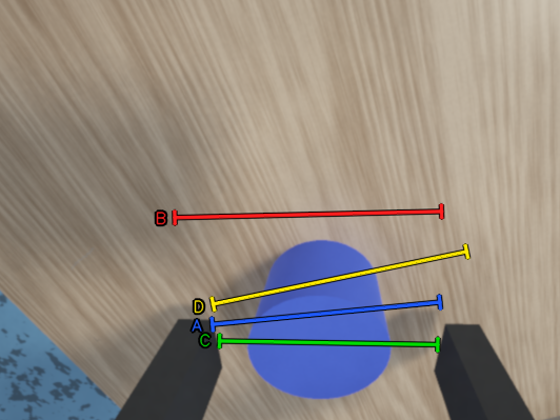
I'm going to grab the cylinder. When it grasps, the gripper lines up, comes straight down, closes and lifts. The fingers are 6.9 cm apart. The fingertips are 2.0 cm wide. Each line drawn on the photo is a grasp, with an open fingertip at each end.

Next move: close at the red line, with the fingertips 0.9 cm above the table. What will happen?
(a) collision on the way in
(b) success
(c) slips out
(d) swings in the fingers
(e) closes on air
e
